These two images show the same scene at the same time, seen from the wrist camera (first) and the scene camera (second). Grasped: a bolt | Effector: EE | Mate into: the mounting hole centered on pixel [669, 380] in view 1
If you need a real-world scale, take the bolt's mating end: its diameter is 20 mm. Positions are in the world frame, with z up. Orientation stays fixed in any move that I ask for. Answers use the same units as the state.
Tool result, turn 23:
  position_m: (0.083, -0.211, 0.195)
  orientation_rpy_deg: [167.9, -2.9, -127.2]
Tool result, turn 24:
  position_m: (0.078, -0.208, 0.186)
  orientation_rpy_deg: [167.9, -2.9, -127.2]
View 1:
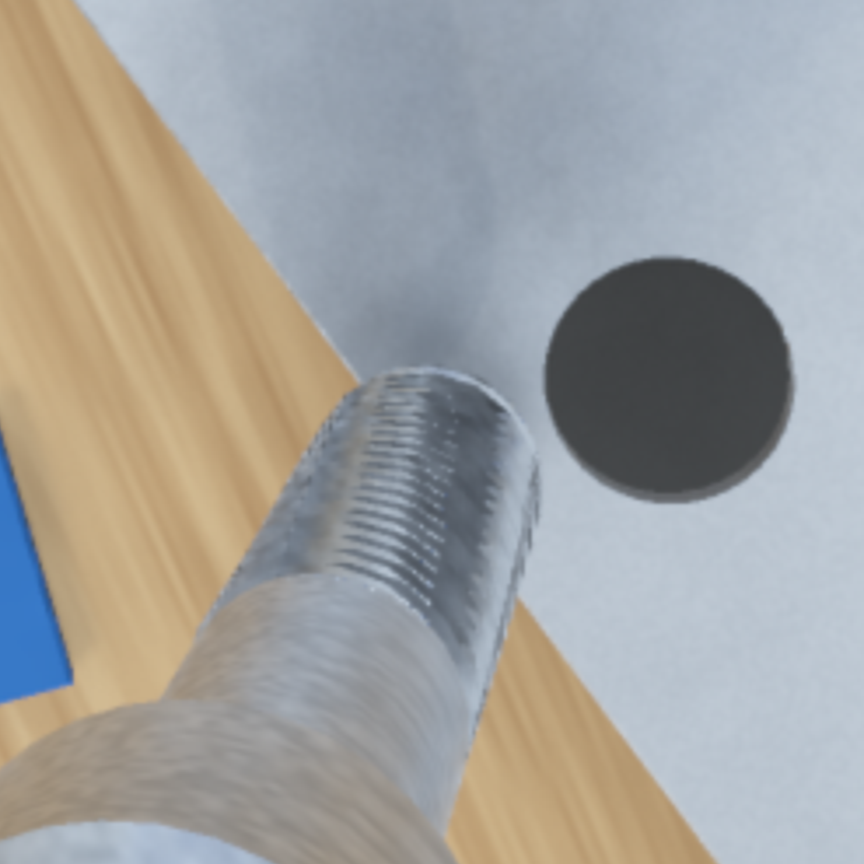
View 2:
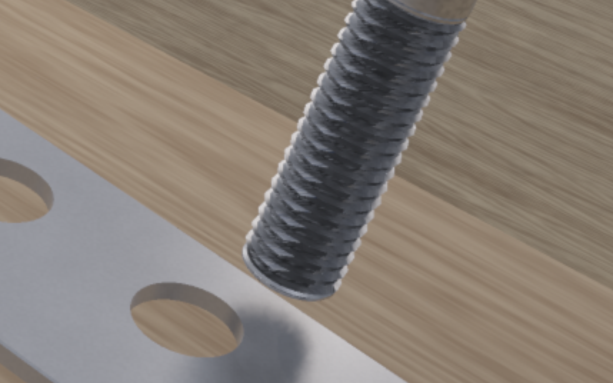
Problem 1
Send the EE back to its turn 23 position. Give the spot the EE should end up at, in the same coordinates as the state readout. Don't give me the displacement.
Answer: (0.083, -0.211, 0.195)
